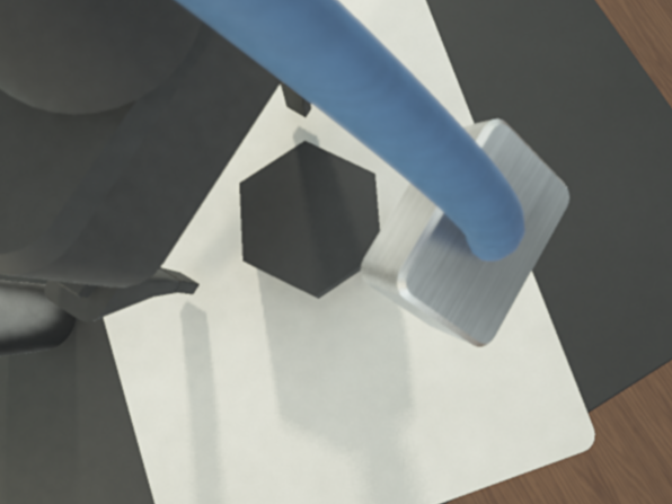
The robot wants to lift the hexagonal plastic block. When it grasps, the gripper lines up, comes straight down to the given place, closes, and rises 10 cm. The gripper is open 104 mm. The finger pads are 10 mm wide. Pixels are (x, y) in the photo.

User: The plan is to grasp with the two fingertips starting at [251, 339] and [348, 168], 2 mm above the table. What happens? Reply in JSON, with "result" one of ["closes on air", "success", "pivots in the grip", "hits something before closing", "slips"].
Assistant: {"result": "success"}
